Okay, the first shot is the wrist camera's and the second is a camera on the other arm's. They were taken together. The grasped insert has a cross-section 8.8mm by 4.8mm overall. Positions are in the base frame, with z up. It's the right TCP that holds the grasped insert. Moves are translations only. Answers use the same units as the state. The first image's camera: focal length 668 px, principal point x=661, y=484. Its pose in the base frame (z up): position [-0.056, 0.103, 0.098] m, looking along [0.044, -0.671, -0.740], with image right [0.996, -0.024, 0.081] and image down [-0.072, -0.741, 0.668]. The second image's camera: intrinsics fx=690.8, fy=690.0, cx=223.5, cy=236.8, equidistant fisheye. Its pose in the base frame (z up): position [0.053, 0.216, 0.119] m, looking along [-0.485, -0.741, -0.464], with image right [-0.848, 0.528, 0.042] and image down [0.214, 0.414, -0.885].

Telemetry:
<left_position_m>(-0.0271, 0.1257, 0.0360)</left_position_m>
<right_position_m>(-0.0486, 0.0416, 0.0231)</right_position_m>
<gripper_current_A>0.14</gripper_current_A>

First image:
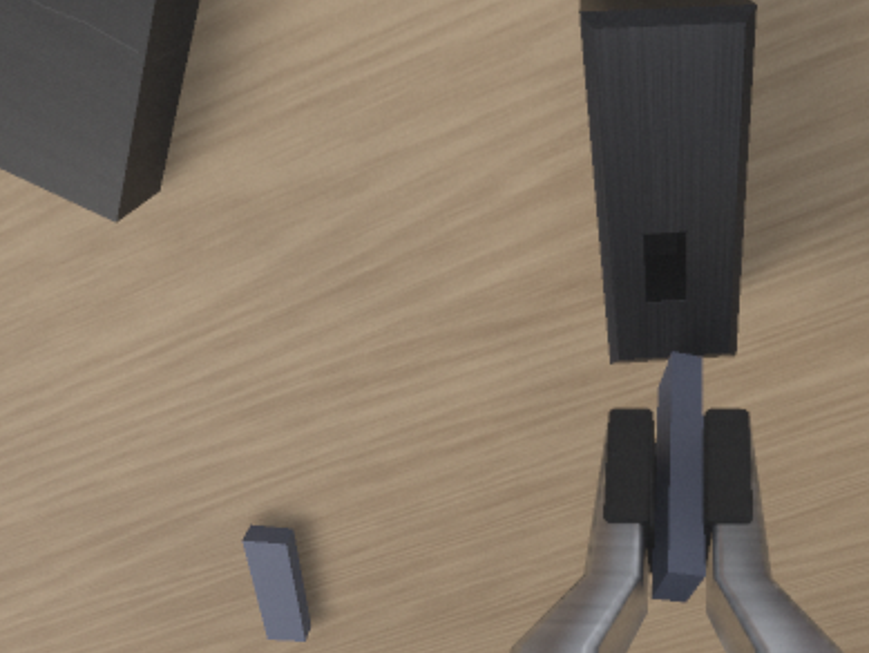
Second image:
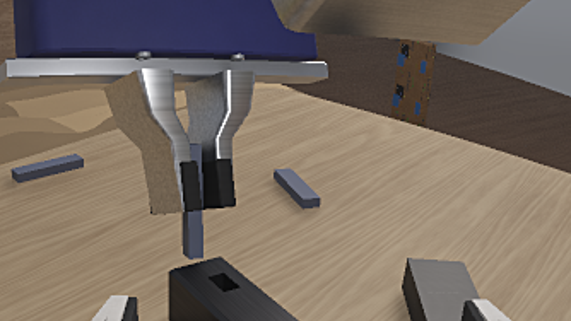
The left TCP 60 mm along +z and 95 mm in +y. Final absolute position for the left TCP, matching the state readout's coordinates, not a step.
(-0.0271, 0.2207, 0.0960)
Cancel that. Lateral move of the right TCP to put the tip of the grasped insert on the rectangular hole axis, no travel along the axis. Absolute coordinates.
(-0.0502, 0.0582, 0.0231)
